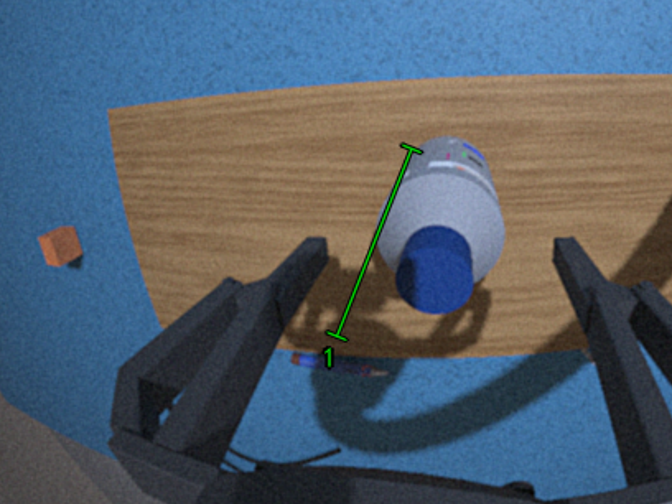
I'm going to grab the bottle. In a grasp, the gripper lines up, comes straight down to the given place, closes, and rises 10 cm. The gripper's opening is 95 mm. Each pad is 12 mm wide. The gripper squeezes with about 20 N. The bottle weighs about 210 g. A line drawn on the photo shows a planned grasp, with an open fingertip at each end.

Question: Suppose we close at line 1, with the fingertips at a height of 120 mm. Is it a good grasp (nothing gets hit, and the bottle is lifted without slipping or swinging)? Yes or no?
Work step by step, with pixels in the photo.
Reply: Open fingertips: (336, 336) and (411, 148)
Way in: clear.
Between the pads: nothing. They close 6 mm to the side of it.
Answer: No
